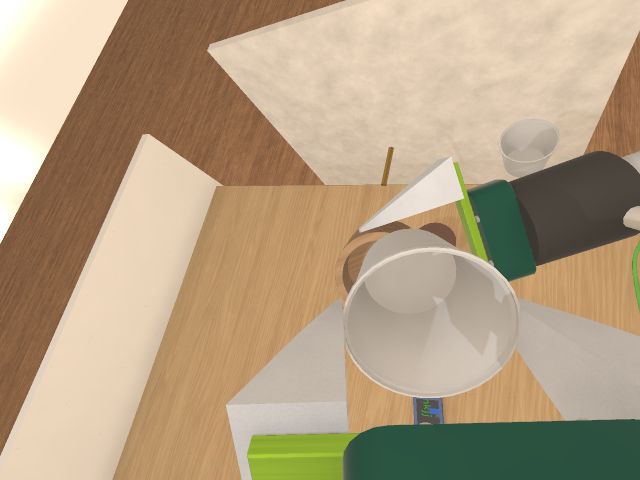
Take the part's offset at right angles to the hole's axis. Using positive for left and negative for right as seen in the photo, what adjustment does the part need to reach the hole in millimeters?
+16.9 mm
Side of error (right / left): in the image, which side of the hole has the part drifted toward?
Right
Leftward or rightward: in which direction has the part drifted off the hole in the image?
Rightward
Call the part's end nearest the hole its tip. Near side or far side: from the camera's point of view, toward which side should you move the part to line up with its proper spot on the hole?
Far side
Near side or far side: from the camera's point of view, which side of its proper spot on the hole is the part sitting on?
Near side
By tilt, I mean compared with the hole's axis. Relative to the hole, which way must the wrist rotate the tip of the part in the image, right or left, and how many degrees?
Right, 9 degrees
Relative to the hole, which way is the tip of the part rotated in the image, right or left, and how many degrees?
Left, 9 degrees
